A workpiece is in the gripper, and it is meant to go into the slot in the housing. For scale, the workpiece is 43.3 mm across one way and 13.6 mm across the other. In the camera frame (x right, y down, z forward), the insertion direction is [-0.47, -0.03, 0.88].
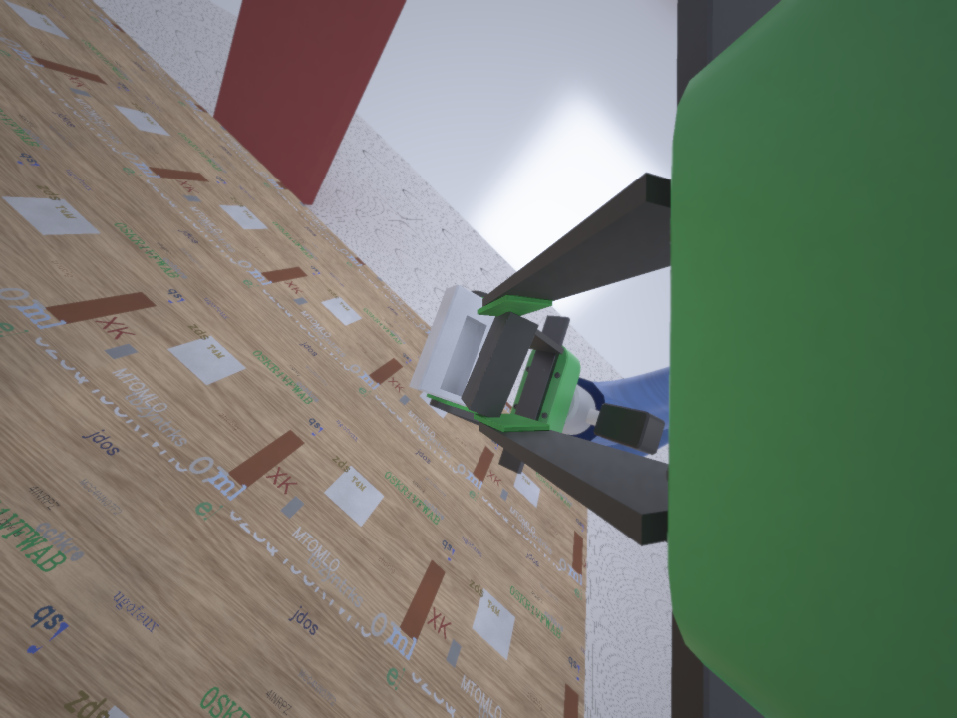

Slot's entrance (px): (464, 356)
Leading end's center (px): (491, 361)
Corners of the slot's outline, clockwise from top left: (466, 315), (487, 325), (461, 396), (439, 388)
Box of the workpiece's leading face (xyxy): [460, 314, 521, 408]
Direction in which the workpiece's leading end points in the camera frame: [-0.20, -0.08, 0.98]
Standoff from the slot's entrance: 32 mm
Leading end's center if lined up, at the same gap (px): (493, 357)
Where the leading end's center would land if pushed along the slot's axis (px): (462, 359)
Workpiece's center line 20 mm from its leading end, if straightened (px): (515, 363)
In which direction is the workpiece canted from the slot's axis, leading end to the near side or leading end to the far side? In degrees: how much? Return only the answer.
Far side, 17°
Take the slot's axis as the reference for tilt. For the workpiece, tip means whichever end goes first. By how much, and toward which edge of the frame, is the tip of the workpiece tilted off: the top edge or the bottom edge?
4° toward the top edge
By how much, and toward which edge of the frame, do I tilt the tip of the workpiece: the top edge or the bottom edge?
4° toward the bottom edge
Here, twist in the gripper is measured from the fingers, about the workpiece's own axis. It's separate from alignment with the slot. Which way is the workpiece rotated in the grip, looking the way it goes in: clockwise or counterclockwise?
clockwise
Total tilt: 17°
